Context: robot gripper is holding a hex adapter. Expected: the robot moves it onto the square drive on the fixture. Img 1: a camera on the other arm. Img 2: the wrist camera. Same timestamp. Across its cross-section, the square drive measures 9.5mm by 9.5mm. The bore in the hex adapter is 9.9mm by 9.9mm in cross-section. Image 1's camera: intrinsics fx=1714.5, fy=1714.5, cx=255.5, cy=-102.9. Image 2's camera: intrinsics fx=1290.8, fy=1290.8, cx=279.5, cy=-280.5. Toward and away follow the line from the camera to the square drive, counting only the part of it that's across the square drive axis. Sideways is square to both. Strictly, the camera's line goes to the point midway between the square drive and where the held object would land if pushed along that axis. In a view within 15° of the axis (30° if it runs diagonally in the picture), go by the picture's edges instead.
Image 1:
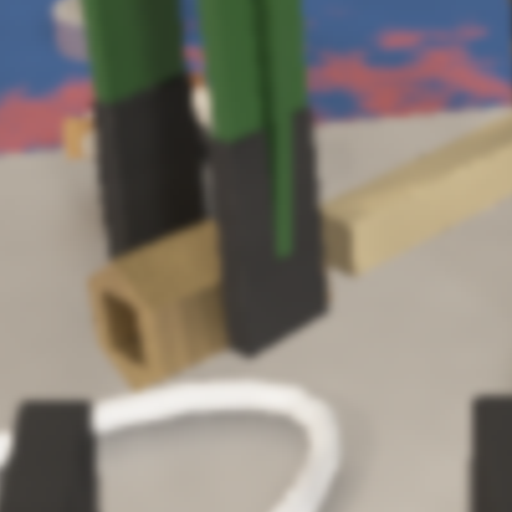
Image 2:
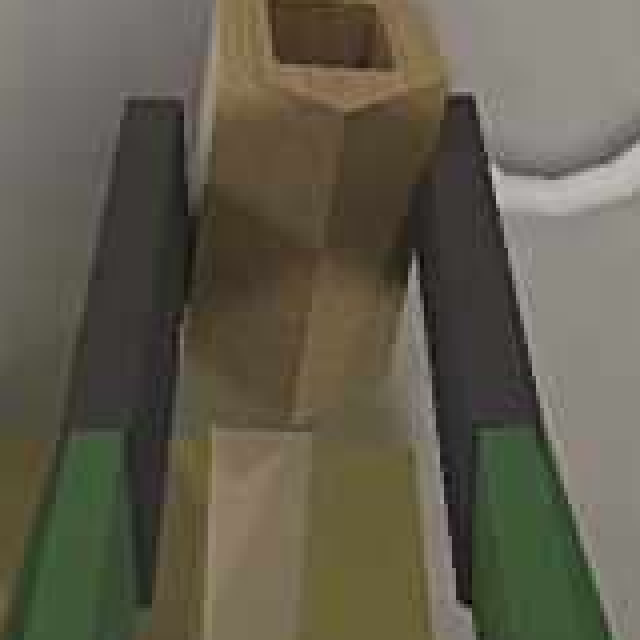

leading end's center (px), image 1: (292, 253)
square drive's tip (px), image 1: (332, 243)
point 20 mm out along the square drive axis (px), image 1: (237, 291)
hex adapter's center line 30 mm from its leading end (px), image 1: (132, 324)
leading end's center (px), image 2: (279, 331)
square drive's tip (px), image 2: (266, 387)
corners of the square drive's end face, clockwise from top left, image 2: (218, 344), (316, 349), (318, 433), (212, 428)
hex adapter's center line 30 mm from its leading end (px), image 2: (326, 48)
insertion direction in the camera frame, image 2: [-0.05, 0.94, 0.33]
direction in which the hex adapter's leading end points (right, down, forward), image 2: [-0.13, 0.94, 0.33]
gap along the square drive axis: 7.7 mm
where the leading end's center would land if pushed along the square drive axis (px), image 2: (275, 397)
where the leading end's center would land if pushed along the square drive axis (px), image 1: (328, 235)
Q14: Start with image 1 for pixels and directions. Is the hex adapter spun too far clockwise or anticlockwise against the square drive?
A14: anticlockwise
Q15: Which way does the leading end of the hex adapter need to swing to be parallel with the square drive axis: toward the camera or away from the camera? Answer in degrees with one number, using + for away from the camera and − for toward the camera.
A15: 4
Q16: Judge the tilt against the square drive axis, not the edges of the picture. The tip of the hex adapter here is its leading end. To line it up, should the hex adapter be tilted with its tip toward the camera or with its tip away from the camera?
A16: Tilt it 4° with its tip away from the camera.
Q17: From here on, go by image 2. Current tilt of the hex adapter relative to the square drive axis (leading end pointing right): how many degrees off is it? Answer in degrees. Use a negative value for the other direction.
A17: -5
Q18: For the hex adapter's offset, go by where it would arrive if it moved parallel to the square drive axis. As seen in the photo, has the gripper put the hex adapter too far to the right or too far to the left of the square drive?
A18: It has put it too far to the right.
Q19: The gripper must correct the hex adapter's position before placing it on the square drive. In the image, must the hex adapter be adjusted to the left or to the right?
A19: To the left
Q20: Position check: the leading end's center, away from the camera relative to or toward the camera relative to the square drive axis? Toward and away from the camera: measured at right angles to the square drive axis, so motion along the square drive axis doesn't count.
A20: toward
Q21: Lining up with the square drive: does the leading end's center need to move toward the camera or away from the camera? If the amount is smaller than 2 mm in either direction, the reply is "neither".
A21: neither
